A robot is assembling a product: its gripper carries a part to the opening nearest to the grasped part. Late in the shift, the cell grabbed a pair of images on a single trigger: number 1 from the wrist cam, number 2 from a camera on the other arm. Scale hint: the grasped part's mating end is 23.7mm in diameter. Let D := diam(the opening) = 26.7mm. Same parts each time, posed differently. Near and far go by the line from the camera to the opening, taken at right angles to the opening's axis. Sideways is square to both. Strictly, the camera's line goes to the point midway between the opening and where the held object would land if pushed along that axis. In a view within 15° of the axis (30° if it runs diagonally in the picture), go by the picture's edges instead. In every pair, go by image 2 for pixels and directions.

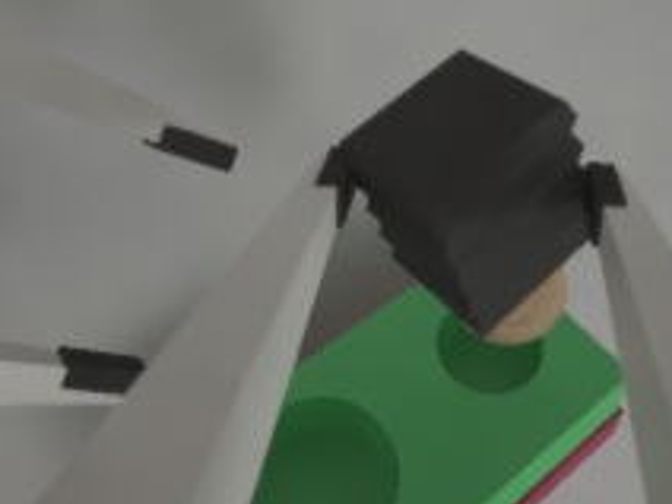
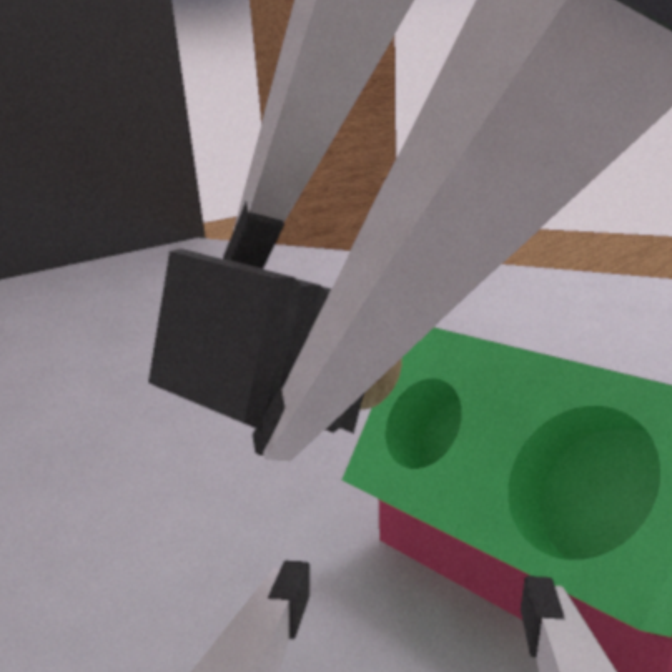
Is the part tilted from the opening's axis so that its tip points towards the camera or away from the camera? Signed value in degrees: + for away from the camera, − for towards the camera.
12
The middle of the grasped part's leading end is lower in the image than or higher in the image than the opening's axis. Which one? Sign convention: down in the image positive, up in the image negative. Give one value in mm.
-7
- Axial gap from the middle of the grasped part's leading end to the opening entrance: 33 mm

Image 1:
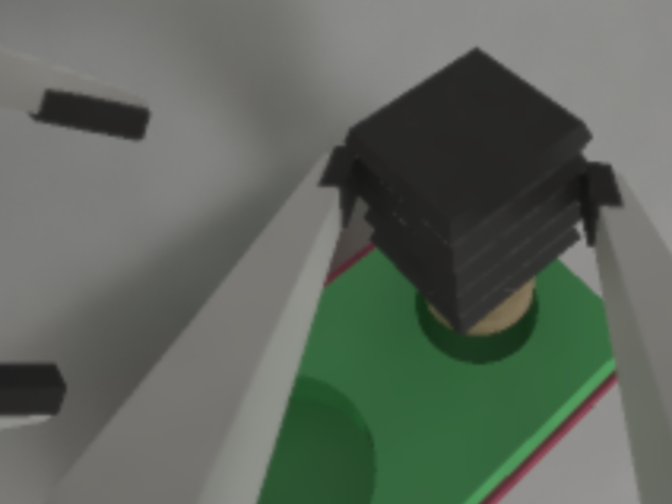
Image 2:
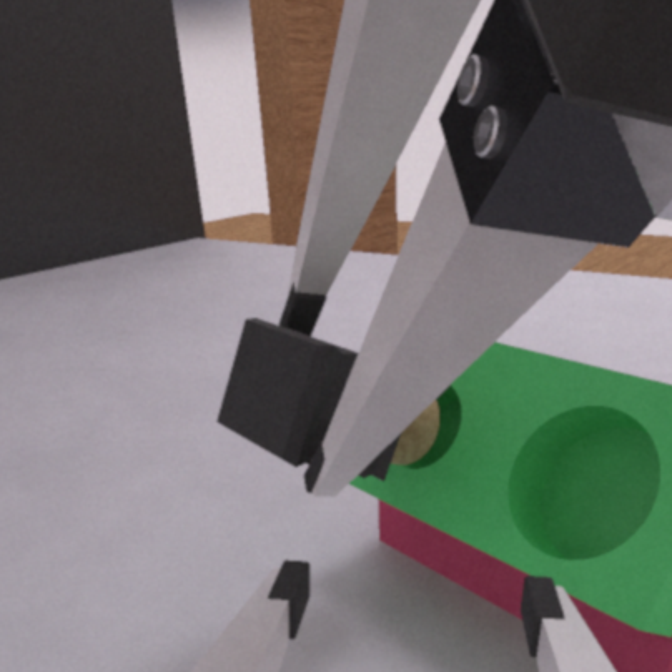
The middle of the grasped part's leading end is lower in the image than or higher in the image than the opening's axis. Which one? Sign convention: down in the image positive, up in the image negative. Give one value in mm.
2
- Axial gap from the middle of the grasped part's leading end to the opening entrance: 3 mm

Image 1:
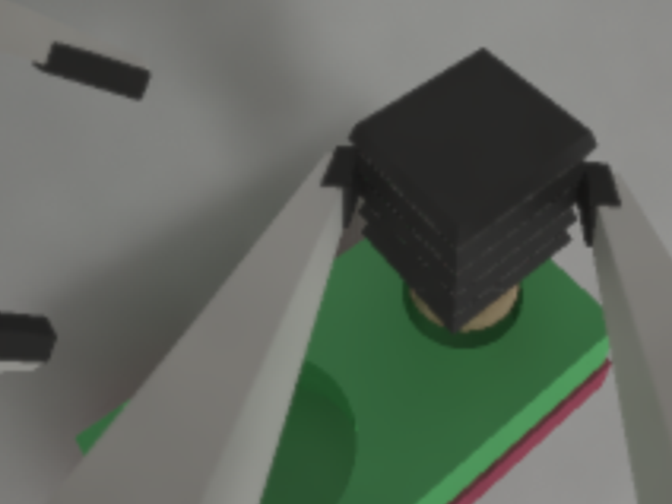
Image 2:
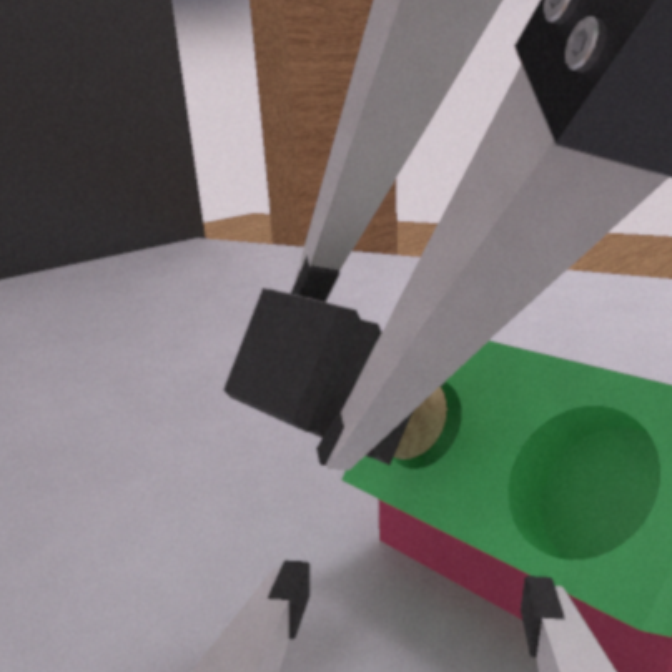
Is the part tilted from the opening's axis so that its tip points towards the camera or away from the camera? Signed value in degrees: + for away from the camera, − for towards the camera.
0
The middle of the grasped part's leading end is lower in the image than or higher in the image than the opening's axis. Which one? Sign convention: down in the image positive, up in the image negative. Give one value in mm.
0
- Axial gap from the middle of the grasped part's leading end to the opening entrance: 4 mm

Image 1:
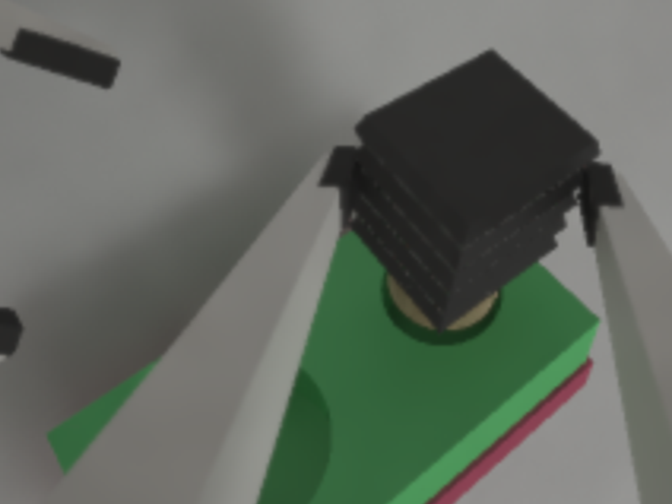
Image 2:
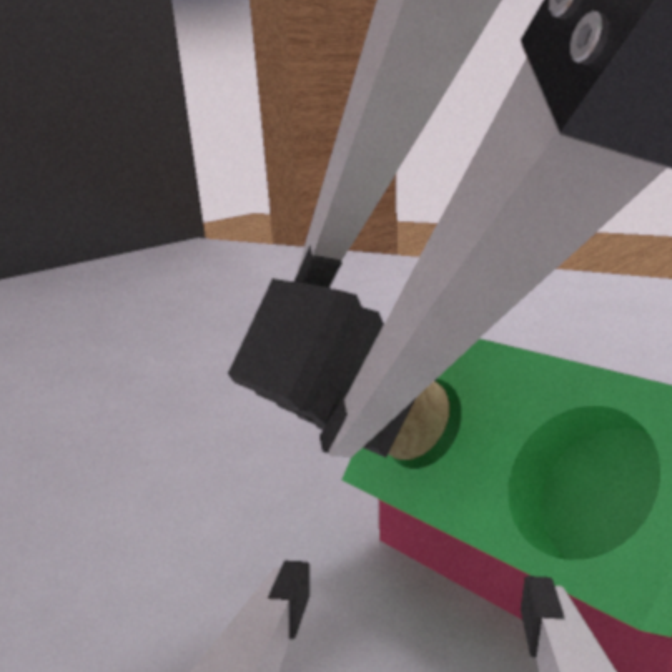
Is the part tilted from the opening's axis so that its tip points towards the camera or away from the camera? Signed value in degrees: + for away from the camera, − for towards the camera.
-5
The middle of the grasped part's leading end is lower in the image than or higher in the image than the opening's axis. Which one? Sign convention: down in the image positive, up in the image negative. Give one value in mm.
0
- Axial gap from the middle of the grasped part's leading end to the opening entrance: 3 mm

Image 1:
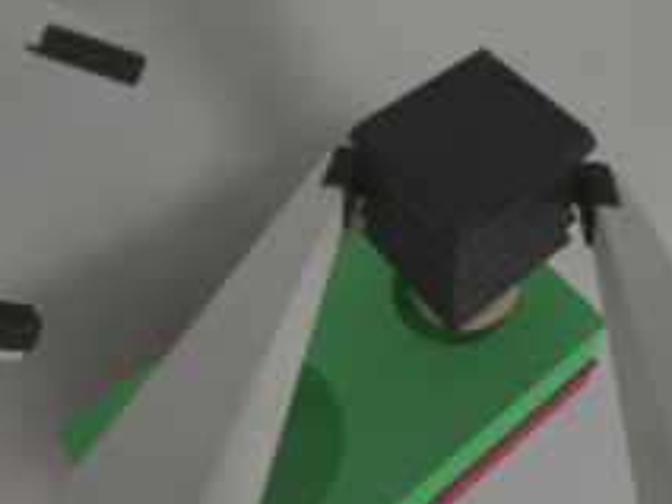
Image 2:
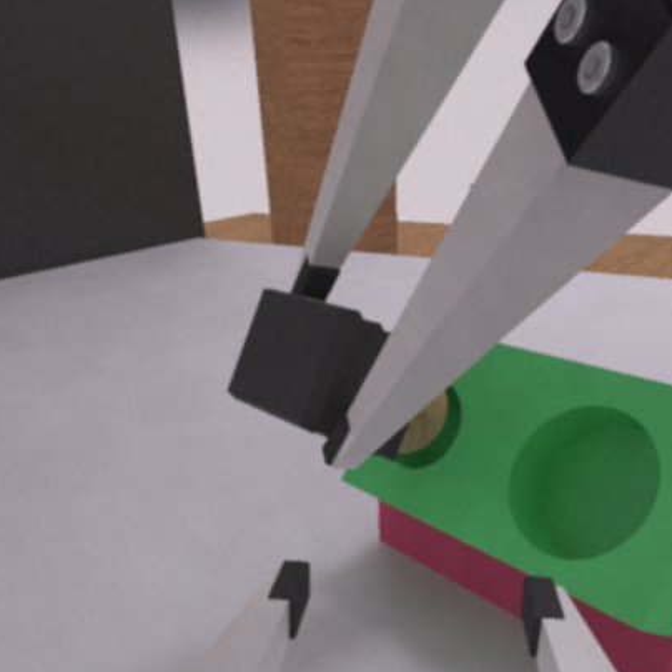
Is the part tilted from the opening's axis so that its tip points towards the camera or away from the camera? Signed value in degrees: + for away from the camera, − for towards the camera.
2
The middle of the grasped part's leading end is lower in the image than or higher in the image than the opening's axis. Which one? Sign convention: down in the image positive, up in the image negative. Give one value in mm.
-2
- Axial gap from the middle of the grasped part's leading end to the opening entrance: 3 mm

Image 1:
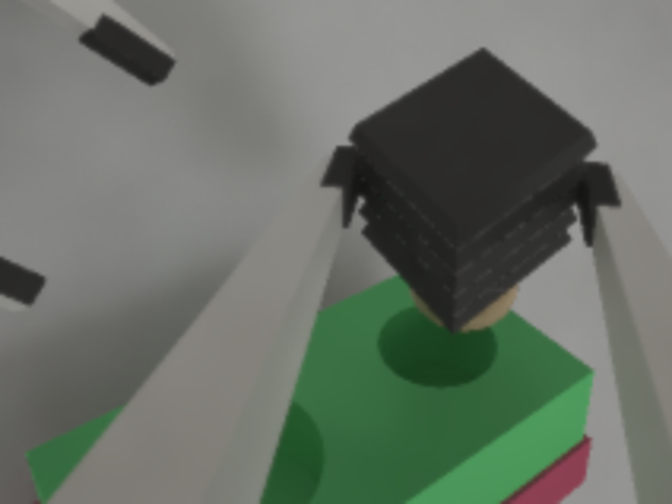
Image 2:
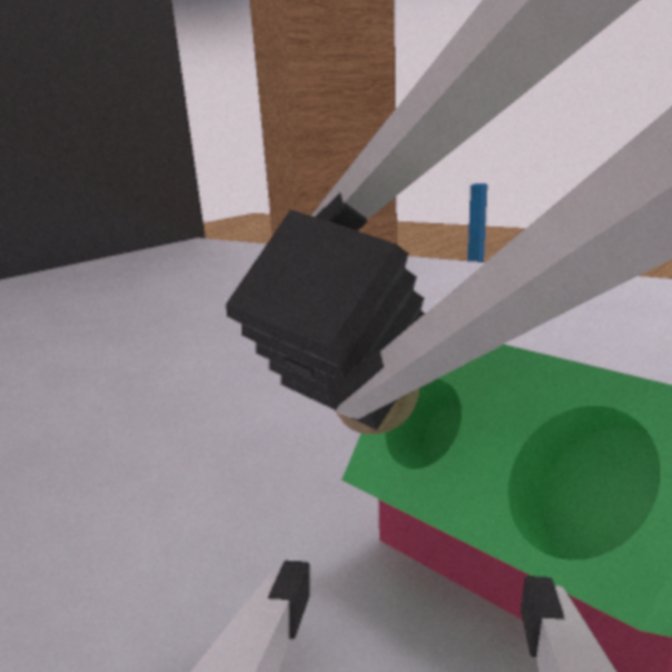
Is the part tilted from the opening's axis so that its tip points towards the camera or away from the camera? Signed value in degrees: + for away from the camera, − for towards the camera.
15
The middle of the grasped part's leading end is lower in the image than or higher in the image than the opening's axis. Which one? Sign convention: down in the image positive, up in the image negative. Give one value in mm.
-1
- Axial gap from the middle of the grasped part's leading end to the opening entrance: 15 mm
